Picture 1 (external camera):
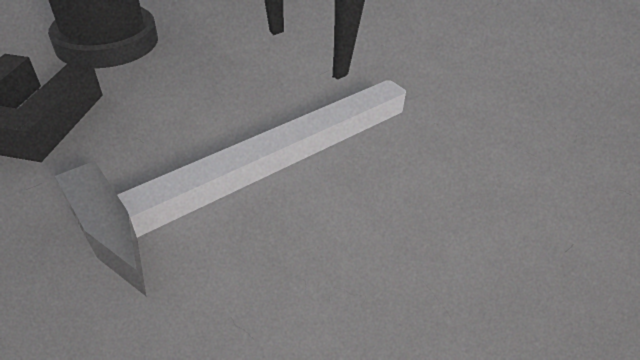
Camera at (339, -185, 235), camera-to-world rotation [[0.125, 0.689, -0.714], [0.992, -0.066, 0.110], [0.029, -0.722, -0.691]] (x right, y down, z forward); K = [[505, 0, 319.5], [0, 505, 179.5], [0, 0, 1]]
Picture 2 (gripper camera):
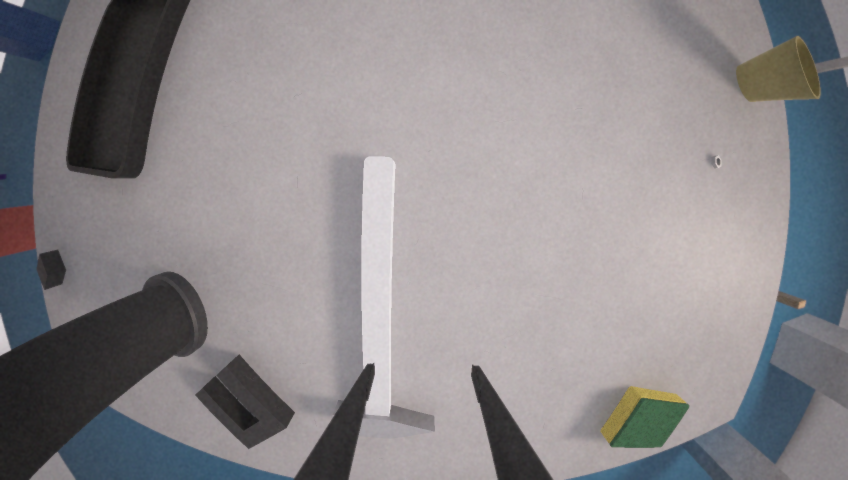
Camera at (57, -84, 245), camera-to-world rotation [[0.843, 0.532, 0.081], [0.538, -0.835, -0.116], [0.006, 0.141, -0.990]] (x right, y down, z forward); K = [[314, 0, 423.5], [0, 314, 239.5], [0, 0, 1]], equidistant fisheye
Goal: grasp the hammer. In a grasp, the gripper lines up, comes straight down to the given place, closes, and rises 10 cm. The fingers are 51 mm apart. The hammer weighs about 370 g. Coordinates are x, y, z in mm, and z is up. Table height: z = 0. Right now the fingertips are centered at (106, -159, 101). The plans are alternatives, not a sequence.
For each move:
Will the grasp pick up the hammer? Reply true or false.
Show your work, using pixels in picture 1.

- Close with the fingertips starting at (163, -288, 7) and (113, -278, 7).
Open fingertips: (77, 271) and (112, 202)
Their height above the table: 7 mm
Way in: a finger hits the hammer at (99, 183).
Answer: false

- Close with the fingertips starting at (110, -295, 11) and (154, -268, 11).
Open fingertips: (83, 198) and (116, 251)
Their height above the table: 11 mm
Way in: a finger hits the hammer at (70, 185).
Answer: false
